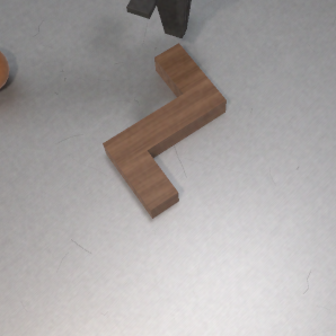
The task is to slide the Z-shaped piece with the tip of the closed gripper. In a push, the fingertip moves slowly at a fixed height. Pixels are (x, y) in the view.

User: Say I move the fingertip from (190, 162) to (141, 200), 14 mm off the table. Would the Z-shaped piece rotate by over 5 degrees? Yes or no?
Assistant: Yes
